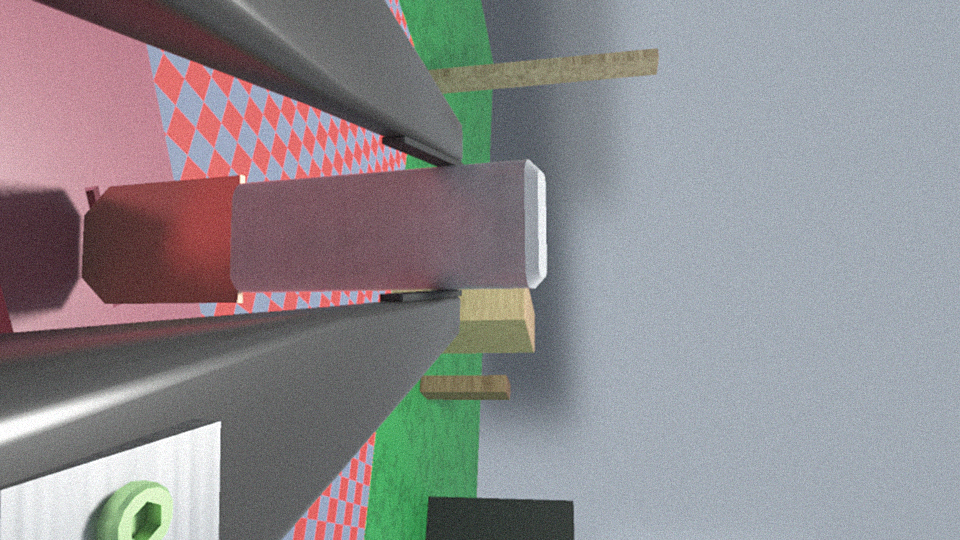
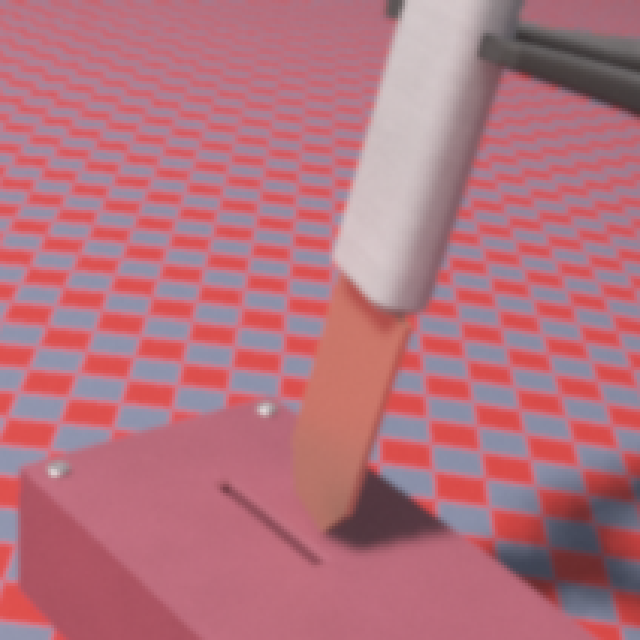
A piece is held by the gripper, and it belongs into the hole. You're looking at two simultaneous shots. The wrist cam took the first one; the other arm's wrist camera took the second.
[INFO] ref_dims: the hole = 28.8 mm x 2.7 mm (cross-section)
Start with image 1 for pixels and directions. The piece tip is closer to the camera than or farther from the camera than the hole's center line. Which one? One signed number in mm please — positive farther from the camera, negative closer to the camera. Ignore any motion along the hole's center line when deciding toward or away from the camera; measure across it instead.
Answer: -7.7
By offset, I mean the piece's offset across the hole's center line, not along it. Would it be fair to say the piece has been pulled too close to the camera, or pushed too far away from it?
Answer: pulled
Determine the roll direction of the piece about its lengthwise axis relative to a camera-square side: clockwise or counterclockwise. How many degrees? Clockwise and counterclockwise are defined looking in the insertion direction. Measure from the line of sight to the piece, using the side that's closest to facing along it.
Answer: clockwise, 8°
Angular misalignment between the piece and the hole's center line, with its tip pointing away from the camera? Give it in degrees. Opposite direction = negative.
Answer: 8
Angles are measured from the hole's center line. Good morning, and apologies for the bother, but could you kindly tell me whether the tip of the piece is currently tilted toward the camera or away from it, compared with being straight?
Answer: Away
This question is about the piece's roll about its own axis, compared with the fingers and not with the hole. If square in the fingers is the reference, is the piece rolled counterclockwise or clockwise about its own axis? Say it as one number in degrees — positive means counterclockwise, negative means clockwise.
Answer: -3
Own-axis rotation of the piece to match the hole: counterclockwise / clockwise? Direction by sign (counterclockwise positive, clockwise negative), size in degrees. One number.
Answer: 19
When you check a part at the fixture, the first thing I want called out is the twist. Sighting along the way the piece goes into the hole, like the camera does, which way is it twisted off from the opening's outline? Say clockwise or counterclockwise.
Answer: clockwise
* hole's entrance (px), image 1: (105, 247)
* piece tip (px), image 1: (83, 246)
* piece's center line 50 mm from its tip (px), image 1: (261, 237)
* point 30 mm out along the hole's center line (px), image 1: (214, 242)
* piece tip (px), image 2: (309, 510)
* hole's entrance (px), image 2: (270, 519)
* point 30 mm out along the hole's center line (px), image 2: (291, 377)
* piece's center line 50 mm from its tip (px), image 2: (384, 265)
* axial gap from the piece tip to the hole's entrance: 0.8 mm
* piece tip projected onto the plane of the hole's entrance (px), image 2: (308, 514)
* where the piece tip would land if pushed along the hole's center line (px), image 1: (80, 246)
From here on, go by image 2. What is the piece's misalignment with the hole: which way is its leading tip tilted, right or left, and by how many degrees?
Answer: Left, 7 degrees
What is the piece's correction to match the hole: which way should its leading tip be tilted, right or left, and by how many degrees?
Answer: Right, 7 degrees
